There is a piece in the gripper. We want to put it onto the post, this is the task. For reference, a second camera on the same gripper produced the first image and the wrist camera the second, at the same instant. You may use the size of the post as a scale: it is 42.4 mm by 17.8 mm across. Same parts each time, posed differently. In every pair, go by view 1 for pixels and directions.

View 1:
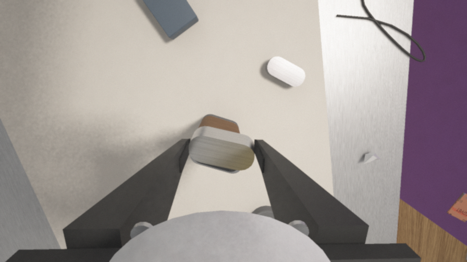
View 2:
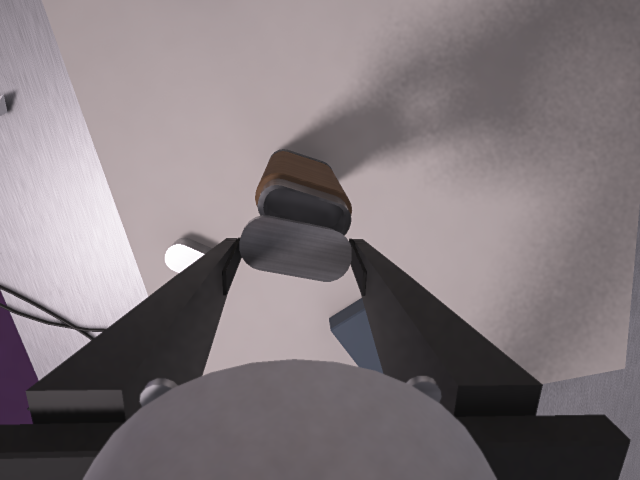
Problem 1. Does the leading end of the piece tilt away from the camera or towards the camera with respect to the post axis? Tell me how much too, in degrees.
towards, 12.7°

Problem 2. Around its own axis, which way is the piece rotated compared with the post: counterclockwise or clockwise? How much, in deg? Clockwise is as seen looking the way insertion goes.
counterclockwise, 5.1°

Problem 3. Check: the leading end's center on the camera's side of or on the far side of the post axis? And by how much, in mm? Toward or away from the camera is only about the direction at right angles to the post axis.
camera's side, 14 mm

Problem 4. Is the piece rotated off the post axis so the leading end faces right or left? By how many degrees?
right, 4.1°

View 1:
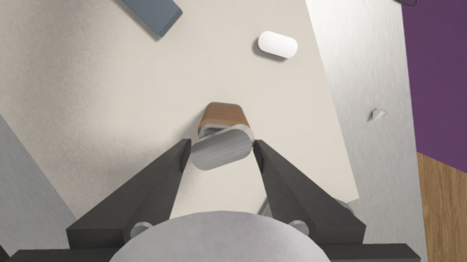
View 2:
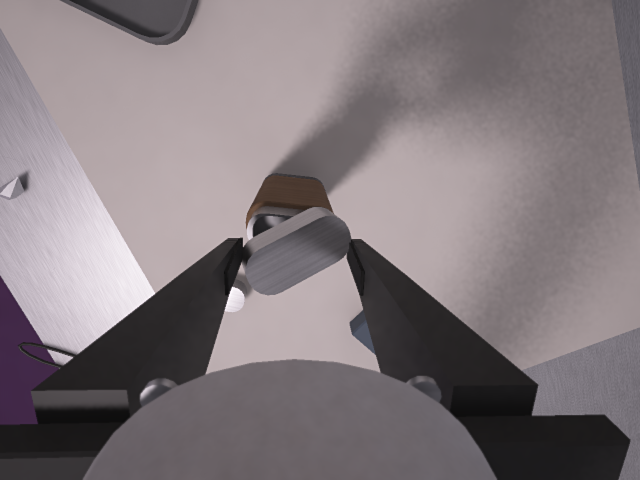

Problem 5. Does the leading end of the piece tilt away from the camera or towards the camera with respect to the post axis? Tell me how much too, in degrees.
away, 1.8°

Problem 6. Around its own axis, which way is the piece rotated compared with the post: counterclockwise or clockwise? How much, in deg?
counterclockwise, 30.3°

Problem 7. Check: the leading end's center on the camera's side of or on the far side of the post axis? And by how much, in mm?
0 mm

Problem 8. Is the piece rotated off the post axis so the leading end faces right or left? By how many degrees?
right, 14.8°
